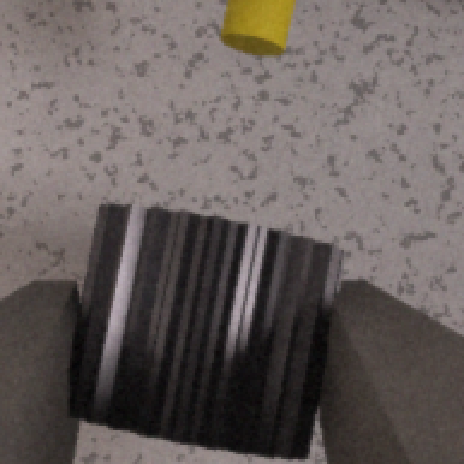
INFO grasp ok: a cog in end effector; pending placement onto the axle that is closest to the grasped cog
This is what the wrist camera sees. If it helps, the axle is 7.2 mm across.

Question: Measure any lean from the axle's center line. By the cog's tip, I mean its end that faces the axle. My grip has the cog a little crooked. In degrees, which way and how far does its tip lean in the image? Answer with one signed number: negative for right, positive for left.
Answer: 2°
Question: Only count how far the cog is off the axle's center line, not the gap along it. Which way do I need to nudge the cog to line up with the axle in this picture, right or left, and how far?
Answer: Left, 1 mm
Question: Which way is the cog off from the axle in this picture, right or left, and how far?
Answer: Right, 1 mm
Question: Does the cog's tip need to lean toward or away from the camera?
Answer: It needs to lean away from the camera.
